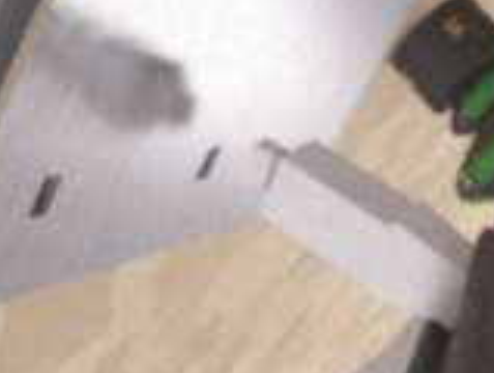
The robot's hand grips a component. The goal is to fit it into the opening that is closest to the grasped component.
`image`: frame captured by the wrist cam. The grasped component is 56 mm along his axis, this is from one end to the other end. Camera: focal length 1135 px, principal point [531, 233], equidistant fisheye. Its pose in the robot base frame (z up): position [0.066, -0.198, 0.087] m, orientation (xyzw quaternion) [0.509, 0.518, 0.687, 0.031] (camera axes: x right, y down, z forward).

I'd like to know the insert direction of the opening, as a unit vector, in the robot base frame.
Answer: [0.20, -0.12, -0.97]
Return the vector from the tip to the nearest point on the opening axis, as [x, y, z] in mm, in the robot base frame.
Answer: [7.2, -0.6, 1.6]
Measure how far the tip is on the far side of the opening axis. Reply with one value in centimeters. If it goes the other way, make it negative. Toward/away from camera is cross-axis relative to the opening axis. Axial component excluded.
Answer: -0.53
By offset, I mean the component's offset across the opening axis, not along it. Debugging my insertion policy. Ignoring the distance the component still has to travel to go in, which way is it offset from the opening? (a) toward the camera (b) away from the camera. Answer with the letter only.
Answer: a
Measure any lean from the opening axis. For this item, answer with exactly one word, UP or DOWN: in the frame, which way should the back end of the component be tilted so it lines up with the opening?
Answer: DOWN
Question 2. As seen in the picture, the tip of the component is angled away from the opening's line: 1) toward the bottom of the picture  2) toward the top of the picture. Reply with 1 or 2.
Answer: 1
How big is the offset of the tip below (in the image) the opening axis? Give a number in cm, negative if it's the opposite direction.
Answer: -0.51
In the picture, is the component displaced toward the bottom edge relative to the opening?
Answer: No
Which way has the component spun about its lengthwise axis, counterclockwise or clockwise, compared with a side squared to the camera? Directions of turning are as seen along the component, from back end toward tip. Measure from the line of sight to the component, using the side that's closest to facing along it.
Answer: counterclockwise
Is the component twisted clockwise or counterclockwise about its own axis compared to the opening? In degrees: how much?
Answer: Unclear from this view: somewhere between 13° clockwise and 25° counterclockwise. A closer look or another angle would help.
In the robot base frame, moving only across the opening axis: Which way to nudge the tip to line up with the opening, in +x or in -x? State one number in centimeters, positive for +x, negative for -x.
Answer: 0.72
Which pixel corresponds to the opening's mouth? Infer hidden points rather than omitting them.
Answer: [209, 162]
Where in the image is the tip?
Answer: [255, 155]
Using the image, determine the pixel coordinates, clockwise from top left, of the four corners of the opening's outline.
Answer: [211, 147], [223, 145], [207, 177], [194, 180]
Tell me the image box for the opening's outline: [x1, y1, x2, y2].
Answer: [194, 145, 223, 180]
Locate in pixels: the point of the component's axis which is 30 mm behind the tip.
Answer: [420, 261]
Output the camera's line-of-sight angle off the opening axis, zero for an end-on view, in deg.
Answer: 68°
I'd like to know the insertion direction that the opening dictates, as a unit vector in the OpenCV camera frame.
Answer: [-0.81, -0.57, 0.12]
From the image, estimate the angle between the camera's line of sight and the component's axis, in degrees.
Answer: 69°
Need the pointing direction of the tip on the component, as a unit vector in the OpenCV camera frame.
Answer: [-0.84, -0.52, 0.13]
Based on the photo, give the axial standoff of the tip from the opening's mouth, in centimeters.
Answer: 0.74 cm
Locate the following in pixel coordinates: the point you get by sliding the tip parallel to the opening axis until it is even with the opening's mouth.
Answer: [218, 128]
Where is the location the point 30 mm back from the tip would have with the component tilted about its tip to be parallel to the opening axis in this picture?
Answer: [414, 271]
